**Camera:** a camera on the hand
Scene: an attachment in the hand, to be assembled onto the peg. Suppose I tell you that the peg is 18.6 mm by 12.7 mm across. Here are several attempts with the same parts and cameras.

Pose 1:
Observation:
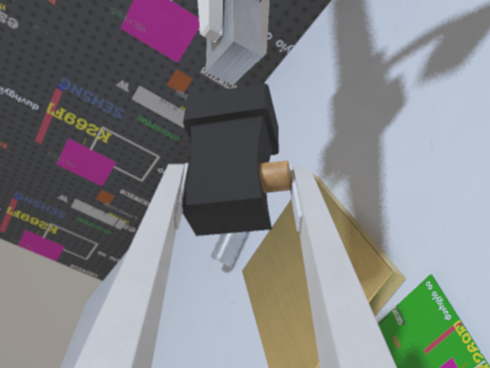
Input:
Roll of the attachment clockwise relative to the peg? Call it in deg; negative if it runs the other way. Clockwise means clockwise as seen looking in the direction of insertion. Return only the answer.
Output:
41

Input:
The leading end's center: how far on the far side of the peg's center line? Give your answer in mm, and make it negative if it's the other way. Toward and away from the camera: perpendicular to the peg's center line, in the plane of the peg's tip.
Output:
4

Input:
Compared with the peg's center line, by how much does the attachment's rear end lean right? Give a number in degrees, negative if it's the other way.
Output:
-3

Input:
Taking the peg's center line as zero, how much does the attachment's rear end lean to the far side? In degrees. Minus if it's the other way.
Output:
-8

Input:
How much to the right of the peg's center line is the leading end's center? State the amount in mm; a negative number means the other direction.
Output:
0
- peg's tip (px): (233, 64)

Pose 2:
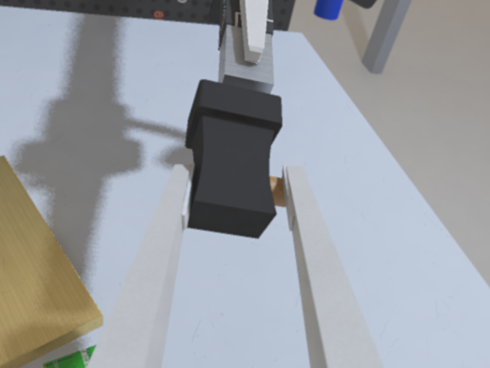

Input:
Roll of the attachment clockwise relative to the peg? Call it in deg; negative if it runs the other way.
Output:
2

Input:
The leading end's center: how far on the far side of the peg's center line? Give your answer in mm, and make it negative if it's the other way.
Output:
-2

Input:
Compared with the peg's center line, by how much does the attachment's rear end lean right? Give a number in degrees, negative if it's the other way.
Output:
-1

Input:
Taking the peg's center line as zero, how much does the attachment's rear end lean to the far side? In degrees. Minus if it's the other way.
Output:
3

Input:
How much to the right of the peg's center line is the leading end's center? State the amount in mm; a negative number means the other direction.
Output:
-4
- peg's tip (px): (245, 92)
